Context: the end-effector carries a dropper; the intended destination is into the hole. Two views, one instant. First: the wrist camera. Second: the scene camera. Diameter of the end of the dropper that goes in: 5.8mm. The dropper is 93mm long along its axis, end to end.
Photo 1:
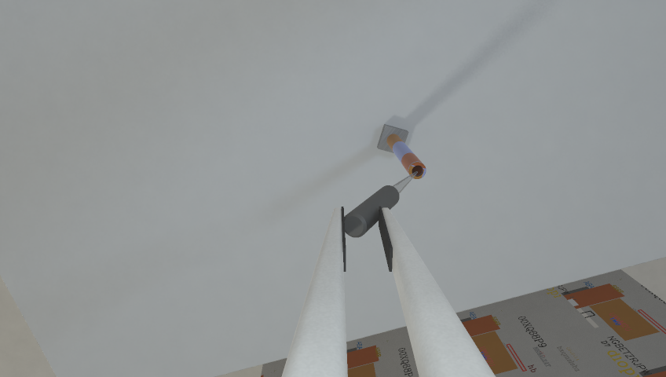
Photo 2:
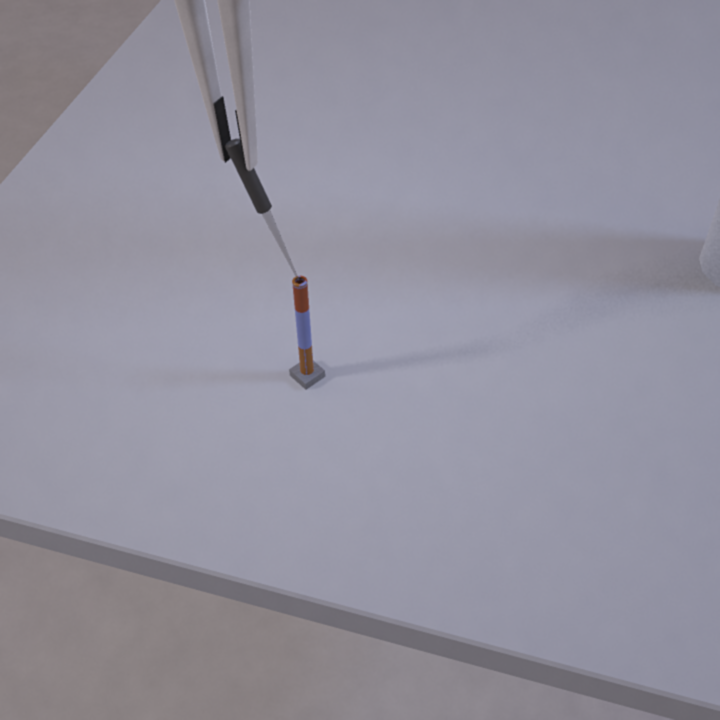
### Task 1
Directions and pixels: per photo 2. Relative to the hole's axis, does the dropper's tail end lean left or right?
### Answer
left
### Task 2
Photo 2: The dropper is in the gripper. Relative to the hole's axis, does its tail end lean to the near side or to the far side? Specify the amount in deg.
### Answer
18 degrees to the far side
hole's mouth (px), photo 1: [417, 171]
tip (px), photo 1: [416, 172]
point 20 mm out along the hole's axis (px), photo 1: [425, 181]
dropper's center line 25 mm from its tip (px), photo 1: [404, 182]
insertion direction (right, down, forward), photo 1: [-0.03, -0.29, 0.96]
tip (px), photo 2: [298, 280]
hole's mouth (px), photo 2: [299, 280]
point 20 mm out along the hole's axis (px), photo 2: [297, 255]
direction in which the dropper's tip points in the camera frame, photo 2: [0.36, 0.78, 0.51]
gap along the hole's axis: 0.4 mm
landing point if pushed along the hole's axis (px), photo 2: [298, 280]
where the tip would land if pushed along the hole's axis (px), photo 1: [416, 171]
